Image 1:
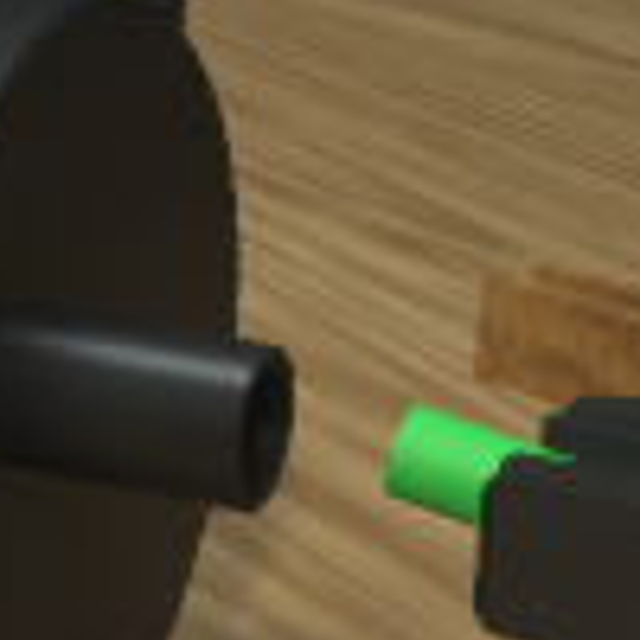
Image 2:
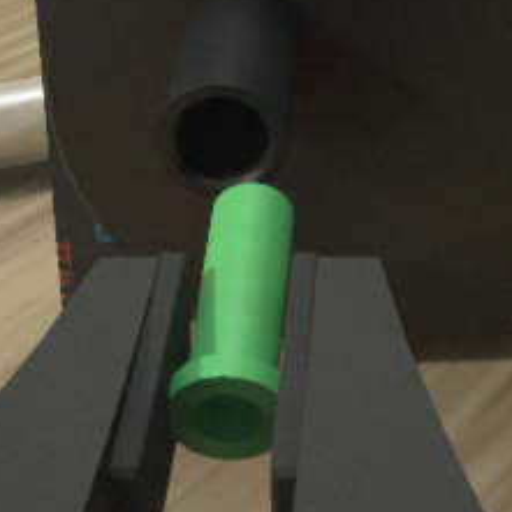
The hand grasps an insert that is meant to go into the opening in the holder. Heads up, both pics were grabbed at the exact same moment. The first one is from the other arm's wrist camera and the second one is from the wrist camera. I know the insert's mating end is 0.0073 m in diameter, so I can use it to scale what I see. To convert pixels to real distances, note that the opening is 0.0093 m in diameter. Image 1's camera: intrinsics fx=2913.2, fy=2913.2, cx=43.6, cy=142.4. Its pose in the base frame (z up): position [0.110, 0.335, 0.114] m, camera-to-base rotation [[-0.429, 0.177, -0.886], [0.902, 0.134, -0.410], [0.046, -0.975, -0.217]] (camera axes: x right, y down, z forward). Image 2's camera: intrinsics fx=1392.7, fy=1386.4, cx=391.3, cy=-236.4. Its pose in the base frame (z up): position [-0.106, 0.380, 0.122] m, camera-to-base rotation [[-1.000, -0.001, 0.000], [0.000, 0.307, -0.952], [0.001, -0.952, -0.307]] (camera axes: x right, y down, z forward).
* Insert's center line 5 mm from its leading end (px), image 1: [465, 472]
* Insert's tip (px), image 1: [403, 449]
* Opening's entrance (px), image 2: [221, 143]
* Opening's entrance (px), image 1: [265, 429]
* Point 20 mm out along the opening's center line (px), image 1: [520, 477]
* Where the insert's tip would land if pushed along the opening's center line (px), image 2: [262, 151]
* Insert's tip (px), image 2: [253, 213]
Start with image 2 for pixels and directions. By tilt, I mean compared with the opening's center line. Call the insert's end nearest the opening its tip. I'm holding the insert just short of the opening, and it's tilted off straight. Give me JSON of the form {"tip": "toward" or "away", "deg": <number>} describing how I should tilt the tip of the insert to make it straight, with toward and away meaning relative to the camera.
{"tip": "away", "deg": 10}
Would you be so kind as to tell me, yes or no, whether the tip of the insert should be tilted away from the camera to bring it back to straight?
Yes
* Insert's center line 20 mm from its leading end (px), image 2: [229, 405]
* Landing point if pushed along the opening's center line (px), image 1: [282, 427]
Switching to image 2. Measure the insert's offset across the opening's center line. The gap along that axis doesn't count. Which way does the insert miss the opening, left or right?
right
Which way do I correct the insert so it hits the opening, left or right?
left
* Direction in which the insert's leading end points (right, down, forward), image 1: [-0.88, -0.30, 0.37]
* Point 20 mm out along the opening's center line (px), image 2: [193, 279]
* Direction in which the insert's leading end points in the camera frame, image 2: [0.01, -0.47, 0.88]
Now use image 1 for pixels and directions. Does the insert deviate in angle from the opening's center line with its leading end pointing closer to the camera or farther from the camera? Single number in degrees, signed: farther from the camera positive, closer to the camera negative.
-3
